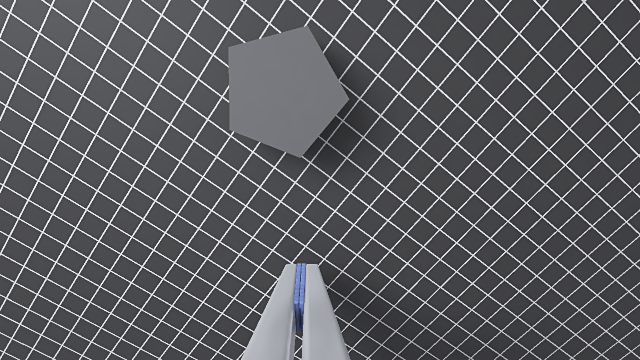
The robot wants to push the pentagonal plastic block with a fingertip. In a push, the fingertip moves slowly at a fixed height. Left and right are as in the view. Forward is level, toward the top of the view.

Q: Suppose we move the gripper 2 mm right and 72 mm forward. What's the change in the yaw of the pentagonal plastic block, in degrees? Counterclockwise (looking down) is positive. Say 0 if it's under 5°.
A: 18

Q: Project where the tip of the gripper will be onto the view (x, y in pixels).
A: [303, 118]

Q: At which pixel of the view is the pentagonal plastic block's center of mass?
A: [285, 95]
